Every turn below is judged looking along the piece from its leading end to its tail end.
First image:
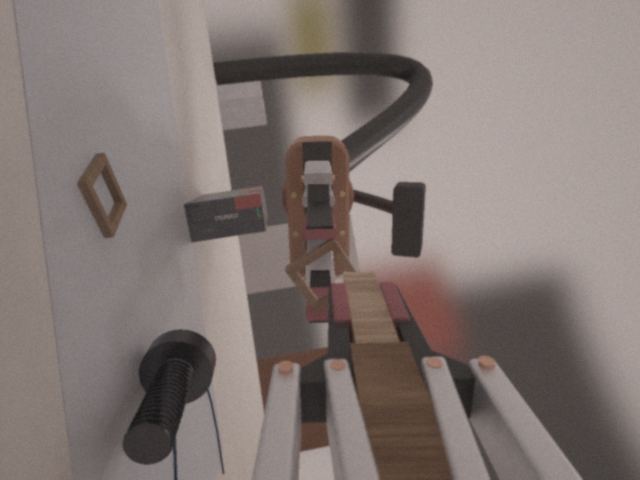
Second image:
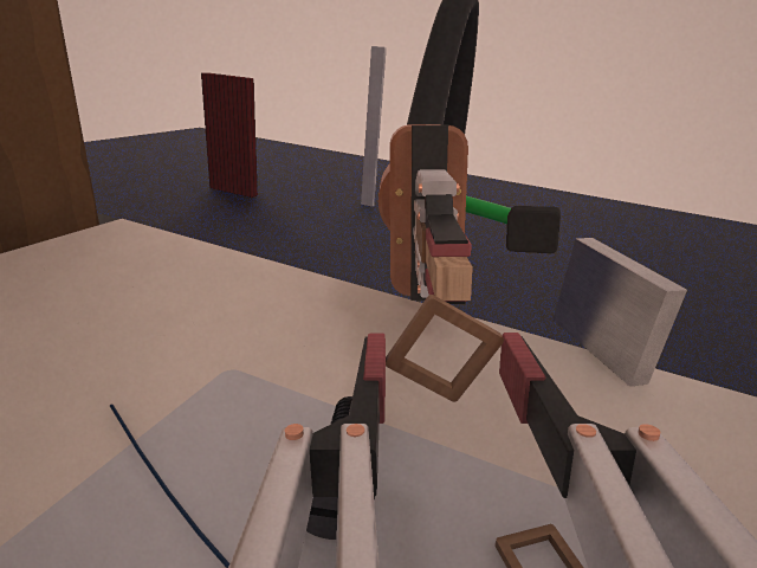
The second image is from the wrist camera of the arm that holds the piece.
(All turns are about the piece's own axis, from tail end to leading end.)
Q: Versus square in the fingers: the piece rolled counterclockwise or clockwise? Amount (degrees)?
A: counterclockwise, 32°
